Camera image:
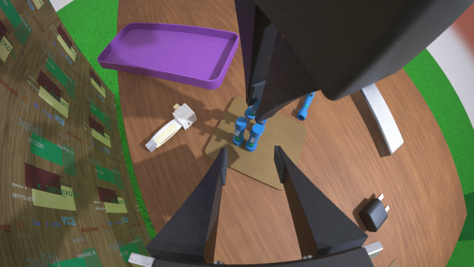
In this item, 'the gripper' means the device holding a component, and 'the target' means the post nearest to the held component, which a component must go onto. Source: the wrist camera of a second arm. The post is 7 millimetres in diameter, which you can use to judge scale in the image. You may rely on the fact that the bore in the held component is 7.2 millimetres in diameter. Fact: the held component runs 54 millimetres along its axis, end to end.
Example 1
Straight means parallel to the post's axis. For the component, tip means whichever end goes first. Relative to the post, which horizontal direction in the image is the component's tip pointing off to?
Left
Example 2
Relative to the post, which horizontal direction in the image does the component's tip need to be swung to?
Right
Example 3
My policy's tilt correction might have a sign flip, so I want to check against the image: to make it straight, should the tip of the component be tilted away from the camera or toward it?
The tip should be tilted toward the camera.
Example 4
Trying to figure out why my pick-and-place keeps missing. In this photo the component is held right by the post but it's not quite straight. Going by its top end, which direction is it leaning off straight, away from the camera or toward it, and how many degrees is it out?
Toward the camera, 16°
